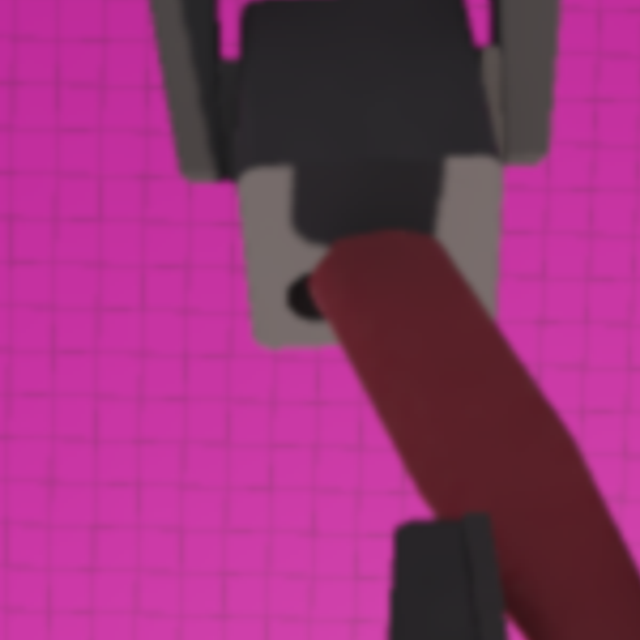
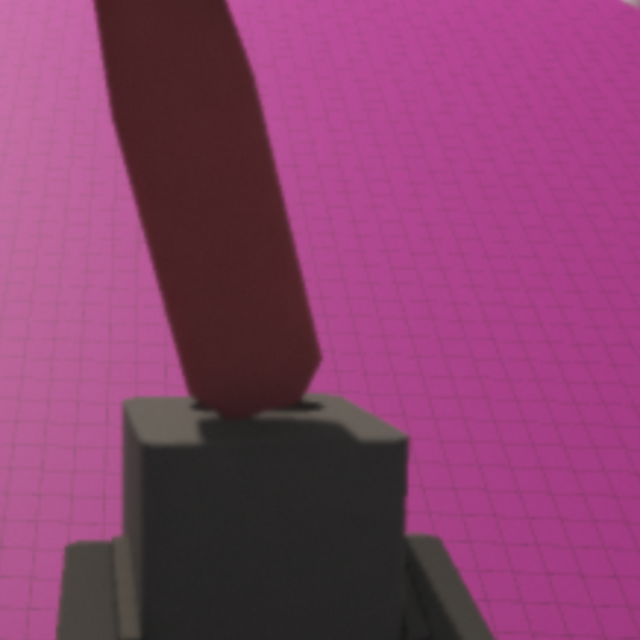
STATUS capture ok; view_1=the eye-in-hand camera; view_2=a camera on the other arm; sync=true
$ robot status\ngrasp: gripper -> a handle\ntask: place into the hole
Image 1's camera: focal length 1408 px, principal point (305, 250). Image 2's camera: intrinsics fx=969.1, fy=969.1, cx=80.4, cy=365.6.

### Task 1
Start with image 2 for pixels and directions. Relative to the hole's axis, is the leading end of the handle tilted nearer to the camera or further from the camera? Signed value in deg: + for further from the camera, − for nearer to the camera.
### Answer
8
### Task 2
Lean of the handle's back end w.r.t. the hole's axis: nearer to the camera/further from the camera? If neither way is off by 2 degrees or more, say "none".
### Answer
nearer
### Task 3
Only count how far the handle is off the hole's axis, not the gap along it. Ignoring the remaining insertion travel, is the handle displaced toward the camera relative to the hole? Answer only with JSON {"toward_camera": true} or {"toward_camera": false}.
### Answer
{"toward_camera": true}
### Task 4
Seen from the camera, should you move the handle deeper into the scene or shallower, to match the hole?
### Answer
Deeper
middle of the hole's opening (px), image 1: (357, 295)
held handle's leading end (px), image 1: (366, 250)
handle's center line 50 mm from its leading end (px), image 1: (555, 562)
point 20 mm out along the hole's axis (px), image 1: (367, 418)
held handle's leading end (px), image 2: (262, 407)
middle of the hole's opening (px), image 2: (256, 406)
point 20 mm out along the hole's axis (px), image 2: (259, 249)
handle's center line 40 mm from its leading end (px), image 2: (176, 72)
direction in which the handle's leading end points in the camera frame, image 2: [0.28, 0.93, 0.23]
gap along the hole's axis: 1.5 mm
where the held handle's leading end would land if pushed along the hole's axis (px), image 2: (262, 419)
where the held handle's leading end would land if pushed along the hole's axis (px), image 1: (365, 241)
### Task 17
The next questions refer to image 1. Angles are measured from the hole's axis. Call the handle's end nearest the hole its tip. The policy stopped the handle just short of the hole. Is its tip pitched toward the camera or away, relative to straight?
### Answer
Its tip is pitched away from the camera.
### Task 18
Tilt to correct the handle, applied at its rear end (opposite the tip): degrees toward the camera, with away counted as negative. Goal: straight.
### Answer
-4°
